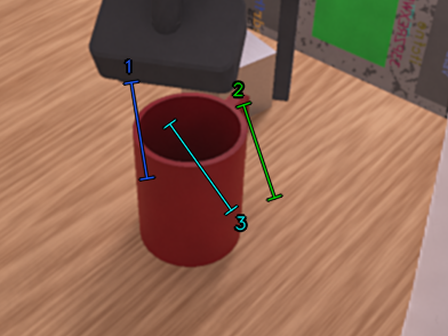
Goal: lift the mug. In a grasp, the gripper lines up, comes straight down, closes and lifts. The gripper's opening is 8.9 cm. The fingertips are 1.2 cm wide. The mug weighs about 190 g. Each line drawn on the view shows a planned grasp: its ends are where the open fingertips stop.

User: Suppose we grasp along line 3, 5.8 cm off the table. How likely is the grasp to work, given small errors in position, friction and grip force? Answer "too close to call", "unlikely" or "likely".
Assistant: likely
